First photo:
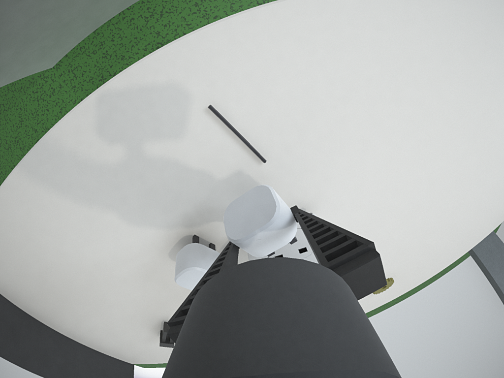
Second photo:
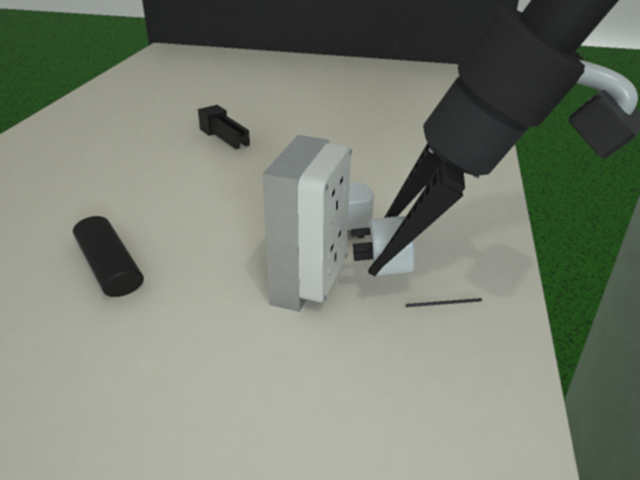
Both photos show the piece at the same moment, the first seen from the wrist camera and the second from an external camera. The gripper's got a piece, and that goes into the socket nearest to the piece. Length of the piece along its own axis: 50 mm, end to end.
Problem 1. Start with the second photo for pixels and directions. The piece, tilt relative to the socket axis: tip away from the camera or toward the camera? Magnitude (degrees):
Toward, 12°
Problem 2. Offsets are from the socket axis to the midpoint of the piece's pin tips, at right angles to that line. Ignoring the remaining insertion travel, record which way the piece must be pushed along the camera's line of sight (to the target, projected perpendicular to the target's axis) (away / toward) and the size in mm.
Toward, 5.2 mm
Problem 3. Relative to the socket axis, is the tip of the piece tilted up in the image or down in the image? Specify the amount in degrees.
Down, 17°
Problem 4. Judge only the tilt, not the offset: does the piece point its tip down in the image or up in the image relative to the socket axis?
Down
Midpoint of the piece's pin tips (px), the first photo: (279, 238)
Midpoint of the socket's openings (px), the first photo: (288, 246)
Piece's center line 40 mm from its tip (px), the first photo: (255, 217)
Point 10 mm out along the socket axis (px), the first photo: (286, 239)
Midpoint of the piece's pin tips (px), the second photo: (352, 249)
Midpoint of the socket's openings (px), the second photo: (335, 249)
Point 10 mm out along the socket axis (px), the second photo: (346, 252)
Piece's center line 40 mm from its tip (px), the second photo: (399, 244)
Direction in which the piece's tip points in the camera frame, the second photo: [-0.99, 0.10, 0.03]
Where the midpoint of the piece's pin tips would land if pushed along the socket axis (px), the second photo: (337, 246)
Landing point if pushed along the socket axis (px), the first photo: (281, 247)
